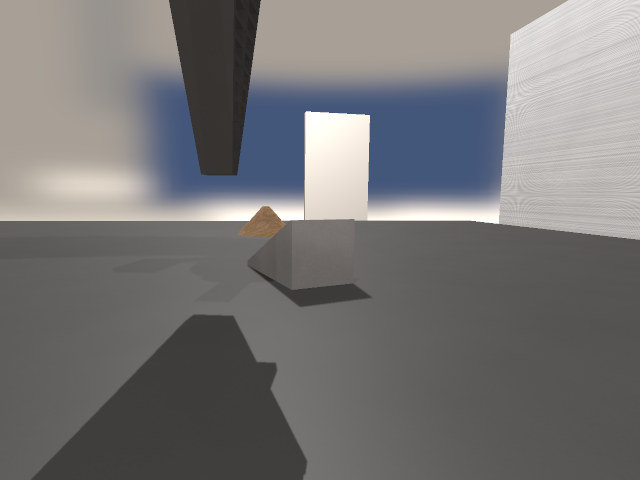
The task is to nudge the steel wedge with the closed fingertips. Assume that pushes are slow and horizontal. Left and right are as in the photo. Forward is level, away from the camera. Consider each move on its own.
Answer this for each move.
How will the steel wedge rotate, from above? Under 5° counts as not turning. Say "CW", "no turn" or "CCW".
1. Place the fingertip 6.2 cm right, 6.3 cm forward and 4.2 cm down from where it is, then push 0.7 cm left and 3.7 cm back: CW
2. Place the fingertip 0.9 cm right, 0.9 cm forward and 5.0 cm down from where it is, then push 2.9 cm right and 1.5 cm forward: CCW
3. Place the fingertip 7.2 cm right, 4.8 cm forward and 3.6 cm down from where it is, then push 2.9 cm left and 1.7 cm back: no turn
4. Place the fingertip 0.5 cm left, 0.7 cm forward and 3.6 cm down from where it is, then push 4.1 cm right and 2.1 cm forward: no turn
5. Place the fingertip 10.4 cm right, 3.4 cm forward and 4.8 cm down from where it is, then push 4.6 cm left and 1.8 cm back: CW
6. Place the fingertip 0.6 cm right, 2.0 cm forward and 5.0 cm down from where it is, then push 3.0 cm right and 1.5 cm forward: CW
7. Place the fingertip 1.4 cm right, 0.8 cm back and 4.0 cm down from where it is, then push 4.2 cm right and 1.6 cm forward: CCW
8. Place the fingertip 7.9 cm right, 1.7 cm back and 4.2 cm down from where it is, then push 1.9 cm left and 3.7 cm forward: CCW
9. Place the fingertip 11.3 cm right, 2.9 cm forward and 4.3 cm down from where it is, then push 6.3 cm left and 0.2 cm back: CW
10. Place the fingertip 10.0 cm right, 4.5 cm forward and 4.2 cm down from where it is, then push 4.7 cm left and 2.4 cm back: CW
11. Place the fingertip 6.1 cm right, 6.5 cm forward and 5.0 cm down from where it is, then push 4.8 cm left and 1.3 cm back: CCW
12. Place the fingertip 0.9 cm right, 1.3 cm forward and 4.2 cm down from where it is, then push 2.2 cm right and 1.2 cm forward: no turn
